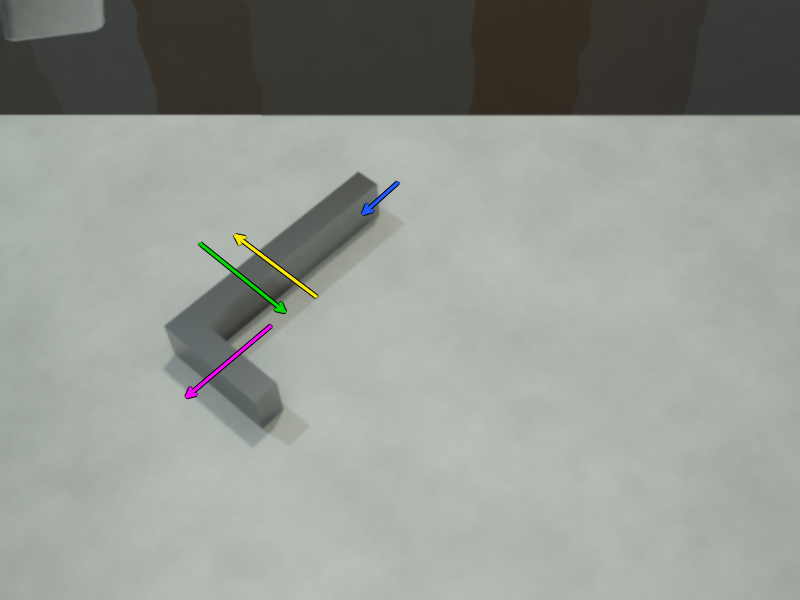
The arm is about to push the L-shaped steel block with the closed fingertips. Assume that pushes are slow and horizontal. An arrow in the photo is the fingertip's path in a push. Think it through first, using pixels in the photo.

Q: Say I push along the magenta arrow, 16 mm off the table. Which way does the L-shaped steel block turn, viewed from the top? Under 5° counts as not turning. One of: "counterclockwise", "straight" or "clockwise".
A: Center of mass: (267, 294)
Path: (270, 326) to (187, 396)
Looking along the push, its line passes 19 mm left of the center of mass.
Pushing on the left turns it clockwise.
Answer: clockwise
